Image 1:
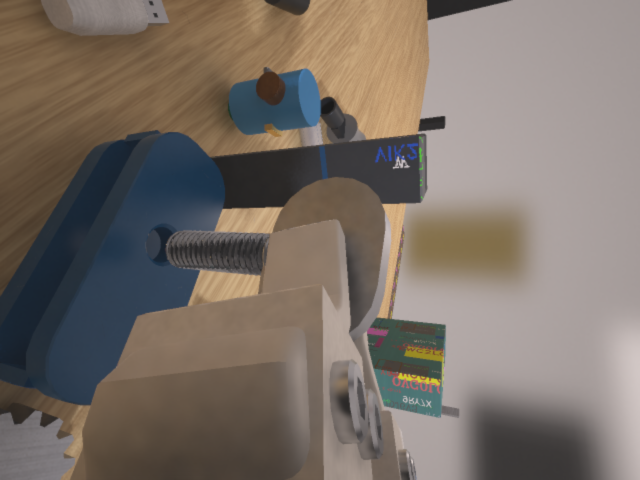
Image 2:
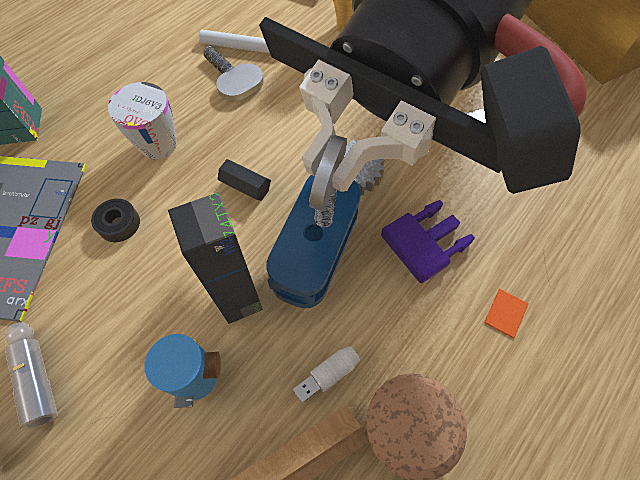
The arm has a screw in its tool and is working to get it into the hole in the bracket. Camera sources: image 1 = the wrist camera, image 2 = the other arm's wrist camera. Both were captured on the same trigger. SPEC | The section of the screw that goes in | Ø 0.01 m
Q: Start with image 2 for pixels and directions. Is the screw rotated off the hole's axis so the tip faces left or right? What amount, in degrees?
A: left, 2 deg
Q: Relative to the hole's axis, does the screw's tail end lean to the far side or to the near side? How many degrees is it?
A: far side, 1 deg
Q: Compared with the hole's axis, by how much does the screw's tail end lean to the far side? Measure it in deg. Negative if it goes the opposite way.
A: 1
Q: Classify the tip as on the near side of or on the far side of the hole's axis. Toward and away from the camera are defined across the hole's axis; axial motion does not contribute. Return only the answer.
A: far side
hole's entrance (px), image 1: (164, 244)
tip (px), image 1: (180, 249)
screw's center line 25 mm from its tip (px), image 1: (259, 254)
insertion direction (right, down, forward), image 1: [-0.92, -0.01, 0.39]
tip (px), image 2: (323, 219)
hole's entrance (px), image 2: (314, 231)
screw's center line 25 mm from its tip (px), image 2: (326, 193)
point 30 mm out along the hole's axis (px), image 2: (313, 203)
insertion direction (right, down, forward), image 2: [-0.01, 0.44, 0.90]
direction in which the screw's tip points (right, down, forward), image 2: [-0.05, 0.47, 0.88]
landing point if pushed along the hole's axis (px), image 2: (323, 229)
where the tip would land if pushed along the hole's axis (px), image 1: (148, 248)
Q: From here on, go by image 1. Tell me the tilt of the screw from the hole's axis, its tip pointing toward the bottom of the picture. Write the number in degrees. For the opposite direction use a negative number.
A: -1
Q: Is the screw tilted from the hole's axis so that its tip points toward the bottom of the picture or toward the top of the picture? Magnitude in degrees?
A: up, 1 deg
